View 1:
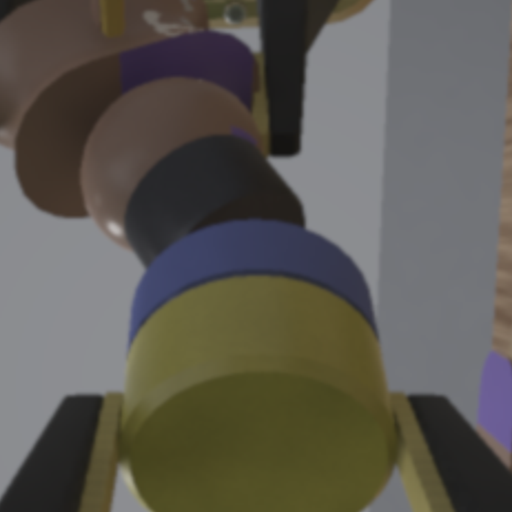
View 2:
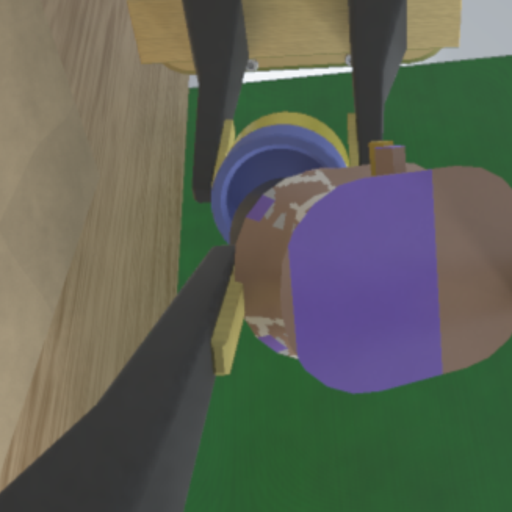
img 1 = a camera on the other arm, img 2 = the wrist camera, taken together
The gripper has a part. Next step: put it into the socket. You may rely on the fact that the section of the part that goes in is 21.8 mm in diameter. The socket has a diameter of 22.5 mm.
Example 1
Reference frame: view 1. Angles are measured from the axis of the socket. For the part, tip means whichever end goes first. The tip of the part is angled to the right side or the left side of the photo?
It is angled to the right side.
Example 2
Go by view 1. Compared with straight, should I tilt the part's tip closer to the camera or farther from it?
Closer to the camera.
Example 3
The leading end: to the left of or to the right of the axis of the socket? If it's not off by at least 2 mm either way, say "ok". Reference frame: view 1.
ok
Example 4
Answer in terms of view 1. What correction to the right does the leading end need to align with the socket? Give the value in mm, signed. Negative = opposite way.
1
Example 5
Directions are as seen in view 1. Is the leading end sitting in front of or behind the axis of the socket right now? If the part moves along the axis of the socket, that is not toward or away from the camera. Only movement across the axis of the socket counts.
behind
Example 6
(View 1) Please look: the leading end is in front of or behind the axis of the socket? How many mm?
behind, 1 mm
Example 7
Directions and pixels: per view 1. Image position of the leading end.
(237, 256)
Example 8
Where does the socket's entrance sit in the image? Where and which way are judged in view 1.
(251, 319)
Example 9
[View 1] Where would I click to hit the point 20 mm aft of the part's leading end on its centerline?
(168, 164)
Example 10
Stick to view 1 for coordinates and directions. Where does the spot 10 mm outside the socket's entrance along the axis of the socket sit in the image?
(249, 269)
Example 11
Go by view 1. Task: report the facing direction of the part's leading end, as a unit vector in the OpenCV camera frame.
[0.47, 0.71, -0.52]
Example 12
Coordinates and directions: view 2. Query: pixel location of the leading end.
(283, 236)
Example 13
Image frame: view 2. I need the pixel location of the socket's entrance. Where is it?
(281, 203)
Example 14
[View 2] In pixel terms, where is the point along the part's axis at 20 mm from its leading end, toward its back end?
(333, 251)
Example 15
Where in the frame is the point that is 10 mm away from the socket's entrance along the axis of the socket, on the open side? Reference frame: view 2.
(277, 220)
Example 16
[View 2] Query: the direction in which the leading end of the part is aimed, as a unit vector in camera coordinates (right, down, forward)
[-0.46, -0.11, 0.88]
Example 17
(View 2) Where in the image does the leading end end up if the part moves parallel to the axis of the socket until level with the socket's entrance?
(288, 210)
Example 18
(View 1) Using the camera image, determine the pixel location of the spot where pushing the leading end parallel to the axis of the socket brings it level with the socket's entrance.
(239, 328)
